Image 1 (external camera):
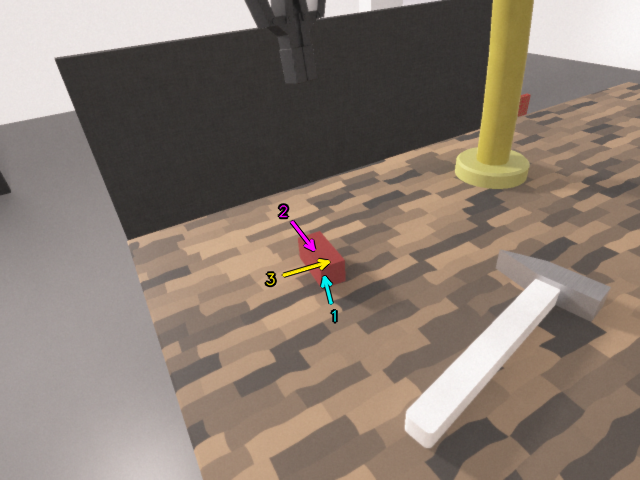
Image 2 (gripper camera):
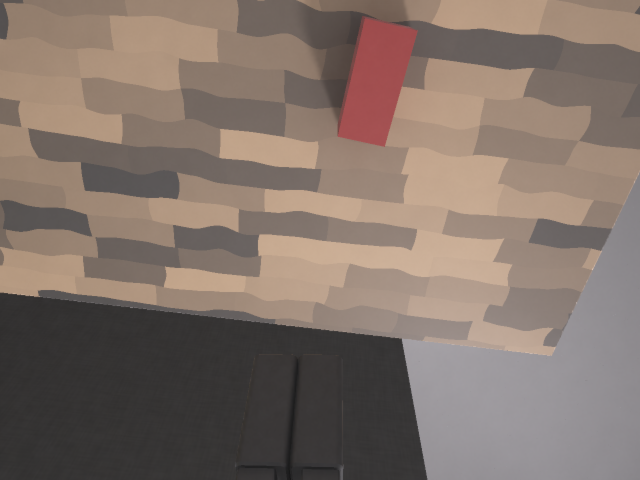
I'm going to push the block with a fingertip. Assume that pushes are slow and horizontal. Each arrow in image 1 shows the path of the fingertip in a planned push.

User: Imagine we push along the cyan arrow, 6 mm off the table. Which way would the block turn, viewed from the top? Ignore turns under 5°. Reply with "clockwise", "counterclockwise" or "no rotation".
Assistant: no rotation
